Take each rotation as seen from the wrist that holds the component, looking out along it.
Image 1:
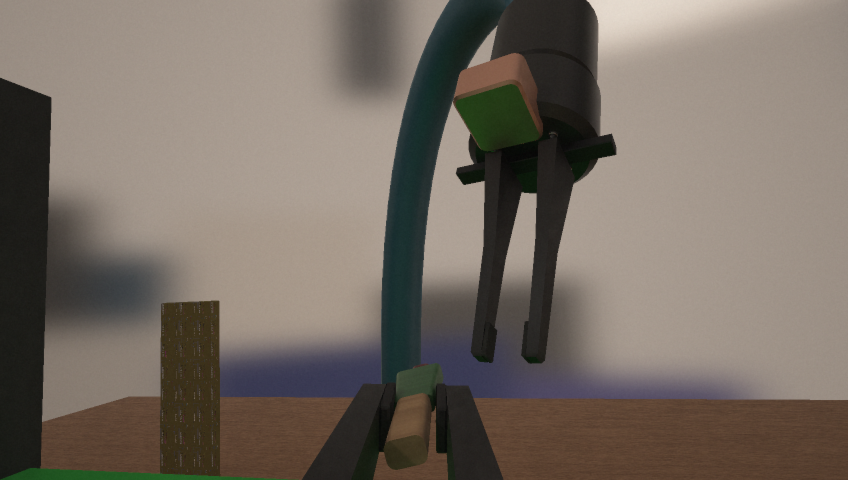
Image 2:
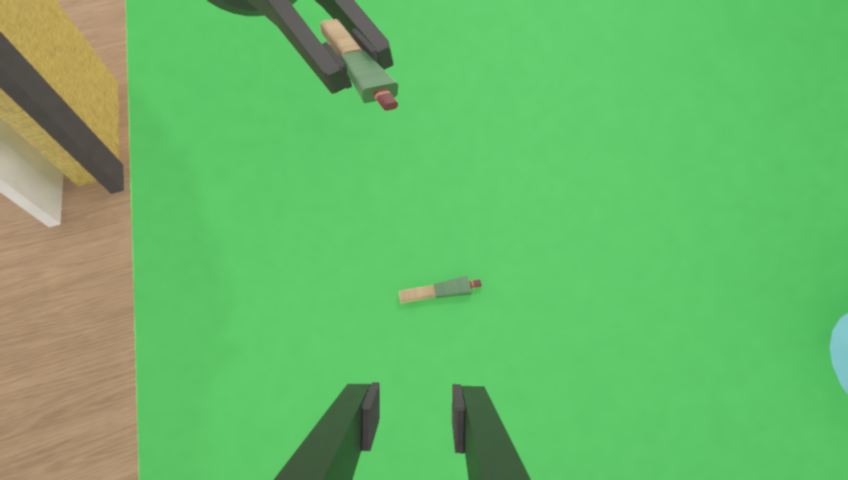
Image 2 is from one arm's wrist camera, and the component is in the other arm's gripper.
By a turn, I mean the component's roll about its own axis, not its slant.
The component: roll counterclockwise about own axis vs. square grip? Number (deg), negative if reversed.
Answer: 15.0
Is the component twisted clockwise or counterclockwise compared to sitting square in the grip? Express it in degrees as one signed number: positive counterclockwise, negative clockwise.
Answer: 15.0
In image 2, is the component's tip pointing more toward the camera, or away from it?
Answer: Toward
